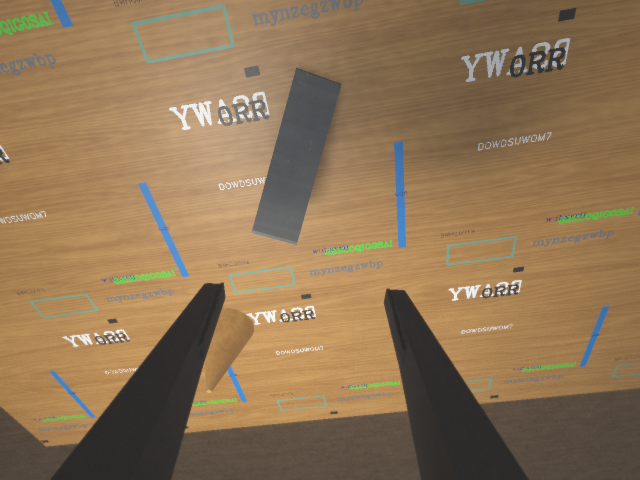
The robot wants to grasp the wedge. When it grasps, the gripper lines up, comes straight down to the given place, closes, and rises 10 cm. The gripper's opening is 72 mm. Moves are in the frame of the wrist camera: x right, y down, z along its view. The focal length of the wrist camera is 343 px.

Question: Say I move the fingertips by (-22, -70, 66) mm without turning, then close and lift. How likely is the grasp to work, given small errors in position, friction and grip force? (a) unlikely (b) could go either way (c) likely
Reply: c
